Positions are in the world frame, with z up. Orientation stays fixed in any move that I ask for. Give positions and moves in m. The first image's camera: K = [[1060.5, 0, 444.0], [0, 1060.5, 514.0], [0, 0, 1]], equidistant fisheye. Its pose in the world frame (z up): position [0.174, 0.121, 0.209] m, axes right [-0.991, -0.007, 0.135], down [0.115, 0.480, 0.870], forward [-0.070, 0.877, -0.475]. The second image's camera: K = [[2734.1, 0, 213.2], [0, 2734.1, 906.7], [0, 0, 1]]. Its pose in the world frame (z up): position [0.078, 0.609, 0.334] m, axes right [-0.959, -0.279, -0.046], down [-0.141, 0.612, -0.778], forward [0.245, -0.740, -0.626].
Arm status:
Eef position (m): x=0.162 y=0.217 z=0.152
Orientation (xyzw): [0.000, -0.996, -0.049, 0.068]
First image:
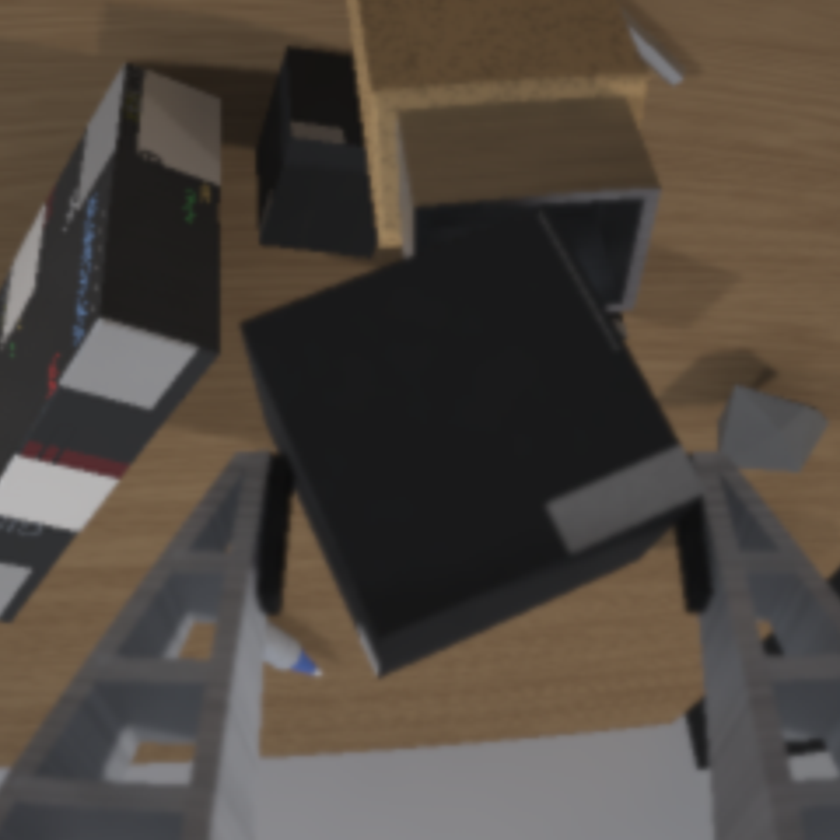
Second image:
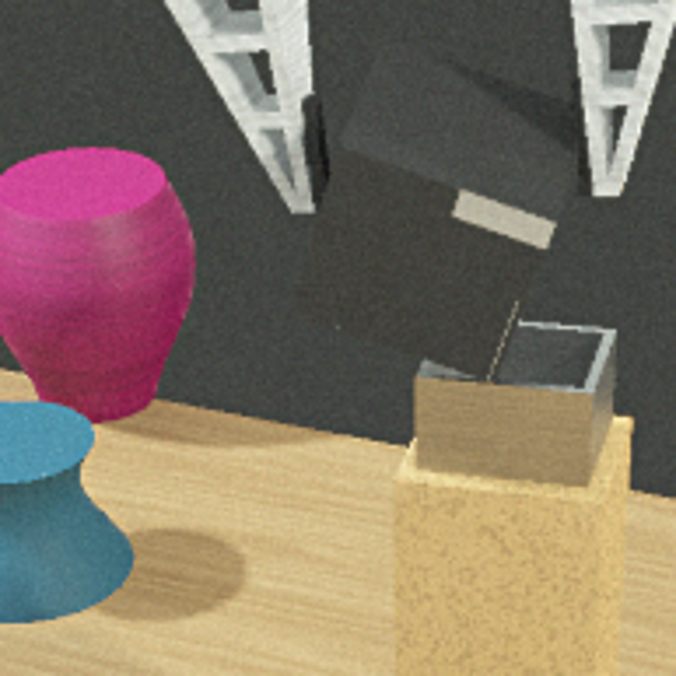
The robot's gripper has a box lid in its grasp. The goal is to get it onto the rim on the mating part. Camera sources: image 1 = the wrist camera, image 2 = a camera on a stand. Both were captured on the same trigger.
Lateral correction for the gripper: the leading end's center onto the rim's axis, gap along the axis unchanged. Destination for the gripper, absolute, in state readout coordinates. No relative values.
x=0.145 y=0.218 z=0.152
